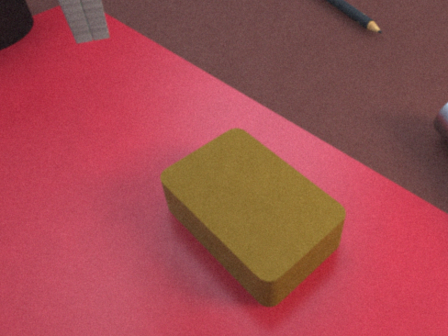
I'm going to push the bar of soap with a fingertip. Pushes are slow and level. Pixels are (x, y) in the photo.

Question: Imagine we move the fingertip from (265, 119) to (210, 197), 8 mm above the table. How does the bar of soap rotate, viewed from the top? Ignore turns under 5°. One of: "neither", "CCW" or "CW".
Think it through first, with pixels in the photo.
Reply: In the photo, it goes mostly down.
The center of mass is at (251, 208). Projected to the push's height, it's at (251, 213).
The push's line passes left of the center of mass.
Pushing down, left of the center of mass, turns it counterclockwise.
Answer: CCW
